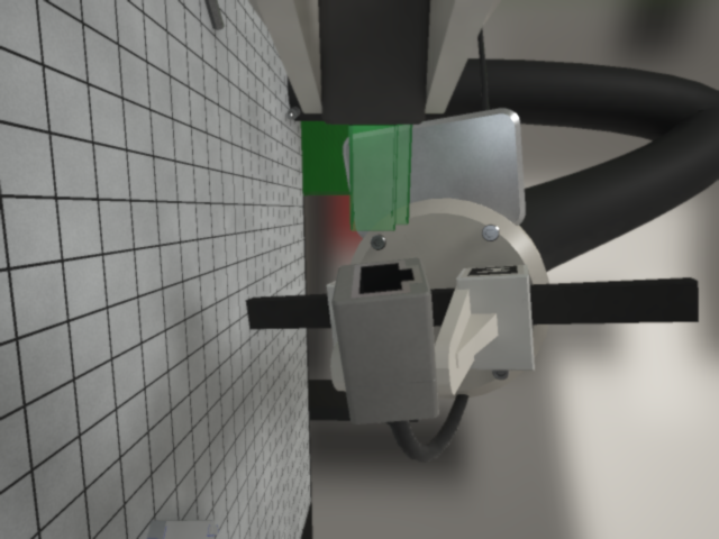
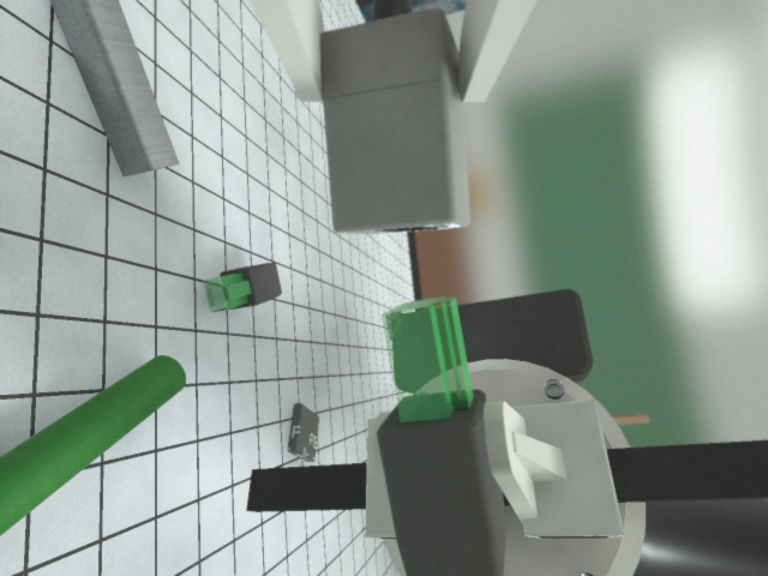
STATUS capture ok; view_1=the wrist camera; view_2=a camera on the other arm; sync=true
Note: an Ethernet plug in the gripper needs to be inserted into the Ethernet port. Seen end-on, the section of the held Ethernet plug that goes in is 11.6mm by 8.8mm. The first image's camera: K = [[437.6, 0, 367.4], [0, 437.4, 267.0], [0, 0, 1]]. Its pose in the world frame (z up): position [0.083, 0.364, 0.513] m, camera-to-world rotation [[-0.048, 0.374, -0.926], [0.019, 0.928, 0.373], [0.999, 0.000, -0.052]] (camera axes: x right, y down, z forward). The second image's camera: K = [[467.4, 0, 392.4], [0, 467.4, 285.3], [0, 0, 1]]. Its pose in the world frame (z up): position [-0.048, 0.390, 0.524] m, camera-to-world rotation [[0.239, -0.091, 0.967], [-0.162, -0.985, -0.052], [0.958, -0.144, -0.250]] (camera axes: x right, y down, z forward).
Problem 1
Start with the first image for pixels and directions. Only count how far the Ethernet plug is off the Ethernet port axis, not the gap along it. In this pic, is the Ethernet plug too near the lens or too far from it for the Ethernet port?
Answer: Too near
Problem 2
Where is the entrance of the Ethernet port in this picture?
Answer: (380, 277)
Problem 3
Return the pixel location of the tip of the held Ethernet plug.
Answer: (372, 221)
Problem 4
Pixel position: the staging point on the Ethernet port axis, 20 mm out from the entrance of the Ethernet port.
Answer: (366, 159)
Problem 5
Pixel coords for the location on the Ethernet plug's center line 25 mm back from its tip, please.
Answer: (373, 44)
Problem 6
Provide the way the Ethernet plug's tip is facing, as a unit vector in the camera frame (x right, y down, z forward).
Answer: [0.00, 0.93, 0.37]
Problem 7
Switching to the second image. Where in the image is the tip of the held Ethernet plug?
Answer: (414, 304)
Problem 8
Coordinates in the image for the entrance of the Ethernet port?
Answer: (407, 229)
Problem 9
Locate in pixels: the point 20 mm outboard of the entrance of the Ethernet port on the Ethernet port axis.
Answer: (416, 373)
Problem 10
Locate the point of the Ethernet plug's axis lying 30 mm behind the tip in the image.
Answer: (451, 508)
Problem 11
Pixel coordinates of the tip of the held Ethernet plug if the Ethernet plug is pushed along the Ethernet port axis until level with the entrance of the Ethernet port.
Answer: (409, 229)
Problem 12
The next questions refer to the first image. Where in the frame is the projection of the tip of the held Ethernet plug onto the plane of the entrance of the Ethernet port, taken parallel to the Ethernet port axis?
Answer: (379, 281)
